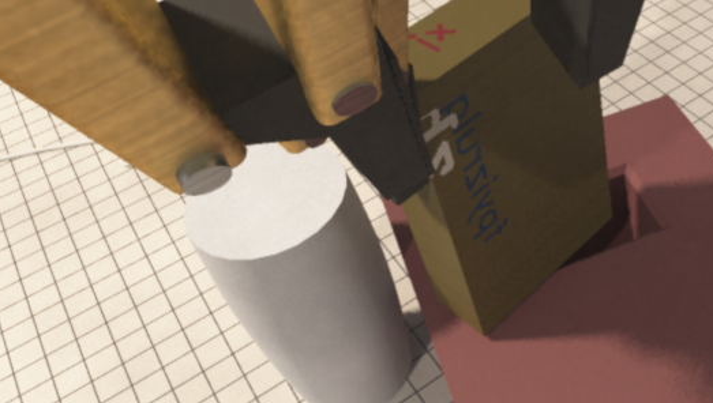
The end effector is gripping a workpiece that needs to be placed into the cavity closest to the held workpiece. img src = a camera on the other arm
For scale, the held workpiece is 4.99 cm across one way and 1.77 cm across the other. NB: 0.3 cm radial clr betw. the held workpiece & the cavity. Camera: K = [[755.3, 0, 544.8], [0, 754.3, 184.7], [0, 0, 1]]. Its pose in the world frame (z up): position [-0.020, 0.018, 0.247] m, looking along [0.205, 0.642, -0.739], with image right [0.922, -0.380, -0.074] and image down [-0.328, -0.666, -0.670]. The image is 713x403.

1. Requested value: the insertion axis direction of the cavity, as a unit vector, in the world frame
[0.00, 0.00, -1.00]

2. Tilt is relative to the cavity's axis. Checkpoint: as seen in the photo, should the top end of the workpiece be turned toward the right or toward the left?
right

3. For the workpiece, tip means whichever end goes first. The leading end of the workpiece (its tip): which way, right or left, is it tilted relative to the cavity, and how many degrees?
Right, 2.7°

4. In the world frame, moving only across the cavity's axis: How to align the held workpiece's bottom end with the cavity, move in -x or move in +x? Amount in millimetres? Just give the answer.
+x, 11.0 mm

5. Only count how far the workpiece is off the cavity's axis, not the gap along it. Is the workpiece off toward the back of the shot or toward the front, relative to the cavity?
Toward the front

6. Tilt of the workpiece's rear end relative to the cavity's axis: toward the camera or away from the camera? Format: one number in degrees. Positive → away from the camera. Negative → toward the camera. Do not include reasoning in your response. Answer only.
2.0

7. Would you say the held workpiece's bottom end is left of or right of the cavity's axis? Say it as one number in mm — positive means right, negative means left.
-8.3

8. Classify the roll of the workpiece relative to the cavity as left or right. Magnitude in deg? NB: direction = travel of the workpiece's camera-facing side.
Right, 24.3°

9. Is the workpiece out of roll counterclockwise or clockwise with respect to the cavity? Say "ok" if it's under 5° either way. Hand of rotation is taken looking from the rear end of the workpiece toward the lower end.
Counterclockwise

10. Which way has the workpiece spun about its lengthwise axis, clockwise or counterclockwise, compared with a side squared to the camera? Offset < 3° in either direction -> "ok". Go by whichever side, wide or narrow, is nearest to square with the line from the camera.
Counterclockwise

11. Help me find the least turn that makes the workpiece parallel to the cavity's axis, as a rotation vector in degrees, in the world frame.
[3, 2, 0]
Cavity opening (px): (554, 228)
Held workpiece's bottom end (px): (528, 257)
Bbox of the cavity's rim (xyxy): [448, 169, 662, 295]
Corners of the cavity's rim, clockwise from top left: (448, 232), (624, 169), (662, 224), (475, 295)
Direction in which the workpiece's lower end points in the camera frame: [0.12, 0.69, 0.72]
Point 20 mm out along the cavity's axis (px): (549, 180)
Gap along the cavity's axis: 2.0 mm
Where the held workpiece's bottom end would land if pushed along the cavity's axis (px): (528, 262)
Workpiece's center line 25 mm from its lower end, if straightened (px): (518, 197)
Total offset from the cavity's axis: 13.5 mm
